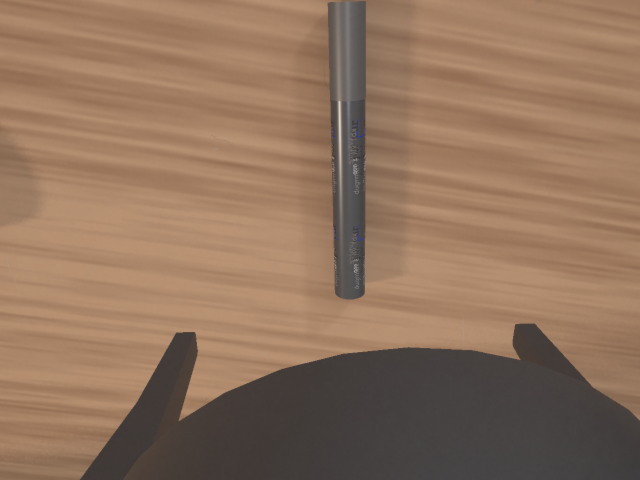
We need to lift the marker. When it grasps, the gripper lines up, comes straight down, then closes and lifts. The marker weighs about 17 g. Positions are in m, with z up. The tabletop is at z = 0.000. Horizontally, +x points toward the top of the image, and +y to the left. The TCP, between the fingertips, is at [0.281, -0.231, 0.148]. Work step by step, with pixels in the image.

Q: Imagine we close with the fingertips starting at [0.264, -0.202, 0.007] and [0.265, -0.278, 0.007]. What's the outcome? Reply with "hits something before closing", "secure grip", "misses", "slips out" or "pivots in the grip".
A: Open fingertips: [272, 203] and [427, 200]
Their height above the table: 0.007 m
Way in: clear.
The fingers overlap it by 0.009 m from their tips.
Width at the pads: 0.015 m
Once gripped, the pads press on it head-on.
Weight: about 17 g
Center of mass: [348, 162], 0.020 m horizontally from the middle of where it's gripped
The pads can hold that.
Answer: secure grip
